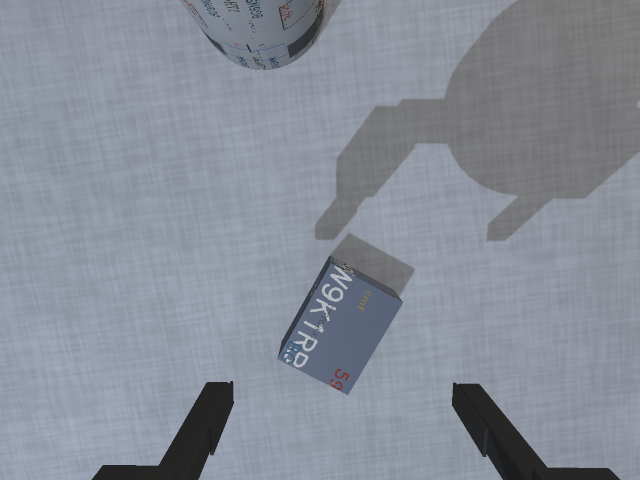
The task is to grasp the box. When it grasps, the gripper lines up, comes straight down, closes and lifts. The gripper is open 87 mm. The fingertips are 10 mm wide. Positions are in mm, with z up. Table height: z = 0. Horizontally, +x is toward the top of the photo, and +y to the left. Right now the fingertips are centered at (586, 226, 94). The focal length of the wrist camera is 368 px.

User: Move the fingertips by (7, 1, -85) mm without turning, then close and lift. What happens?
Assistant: It's held firmly, and lifts cleanly.
